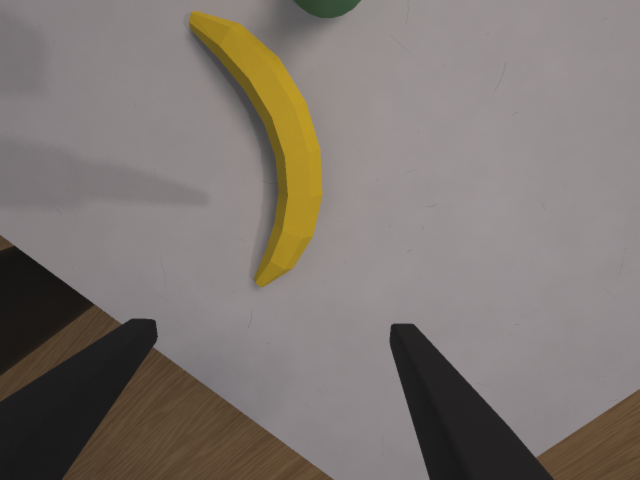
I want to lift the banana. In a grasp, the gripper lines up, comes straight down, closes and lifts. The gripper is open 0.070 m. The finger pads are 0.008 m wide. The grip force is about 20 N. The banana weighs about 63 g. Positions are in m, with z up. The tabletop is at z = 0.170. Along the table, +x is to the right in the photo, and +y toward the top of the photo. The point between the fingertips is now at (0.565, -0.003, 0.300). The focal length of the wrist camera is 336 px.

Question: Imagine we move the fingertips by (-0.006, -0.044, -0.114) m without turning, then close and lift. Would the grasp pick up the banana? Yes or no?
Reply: No
